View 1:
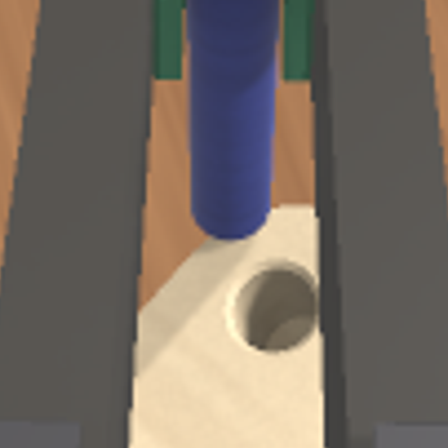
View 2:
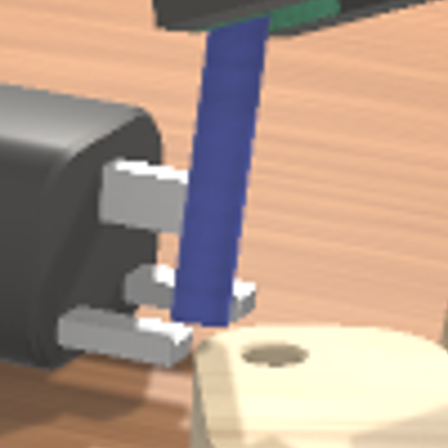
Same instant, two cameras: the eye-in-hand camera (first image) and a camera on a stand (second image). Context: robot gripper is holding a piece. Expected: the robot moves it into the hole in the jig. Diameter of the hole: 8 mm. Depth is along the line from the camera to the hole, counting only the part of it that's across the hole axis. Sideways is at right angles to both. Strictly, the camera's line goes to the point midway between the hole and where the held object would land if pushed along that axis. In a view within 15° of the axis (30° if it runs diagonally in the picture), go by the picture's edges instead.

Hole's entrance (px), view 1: (273,307)
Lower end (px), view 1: (230,204)
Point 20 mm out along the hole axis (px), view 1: (224,230)
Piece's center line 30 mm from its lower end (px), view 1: (232,30)
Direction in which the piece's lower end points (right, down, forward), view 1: [-0.03, 0.64, 0.77]
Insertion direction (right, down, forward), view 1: [0.20, 0.54, 0.82]
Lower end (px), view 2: (198,323)
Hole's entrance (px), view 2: (272,354)
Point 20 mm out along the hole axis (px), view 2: (282,200)
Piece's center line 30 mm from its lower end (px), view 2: (231,83)
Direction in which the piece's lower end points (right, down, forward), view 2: [-0.11, 0.96, 0.25]
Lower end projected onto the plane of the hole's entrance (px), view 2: (197,340)
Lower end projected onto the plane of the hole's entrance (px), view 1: (236,213)
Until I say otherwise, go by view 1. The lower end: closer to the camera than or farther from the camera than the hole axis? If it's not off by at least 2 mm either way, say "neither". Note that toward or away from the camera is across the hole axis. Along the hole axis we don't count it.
Farther
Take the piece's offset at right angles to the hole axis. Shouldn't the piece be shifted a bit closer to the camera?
Yes
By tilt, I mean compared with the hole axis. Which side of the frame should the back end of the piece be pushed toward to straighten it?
Left
